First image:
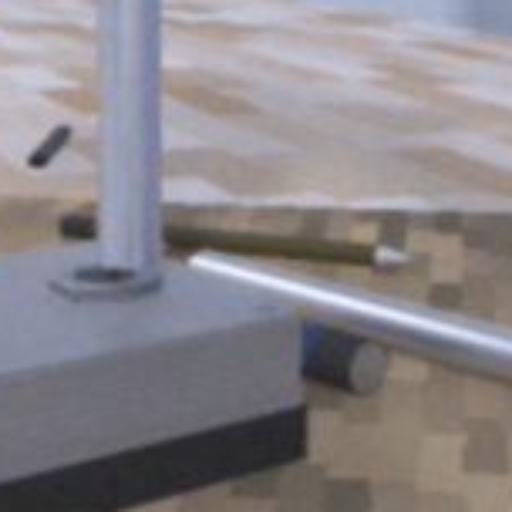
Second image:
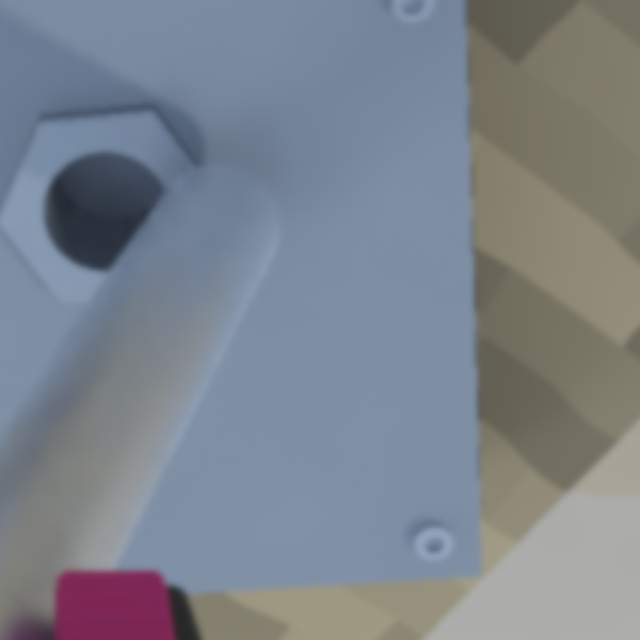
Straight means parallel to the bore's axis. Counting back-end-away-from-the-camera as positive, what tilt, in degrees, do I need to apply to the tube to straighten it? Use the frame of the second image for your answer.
4 degrees
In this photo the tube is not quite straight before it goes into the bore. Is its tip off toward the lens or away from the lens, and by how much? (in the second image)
Away from the lens, 4°
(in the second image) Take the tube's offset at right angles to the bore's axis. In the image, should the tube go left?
Yes
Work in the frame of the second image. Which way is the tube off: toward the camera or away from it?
Toward the camera, 2.0 mm.
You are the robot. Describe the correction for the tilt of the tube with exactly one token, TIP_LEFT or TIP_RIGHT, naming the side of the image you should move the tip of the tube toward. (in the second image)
TIP_LEFT
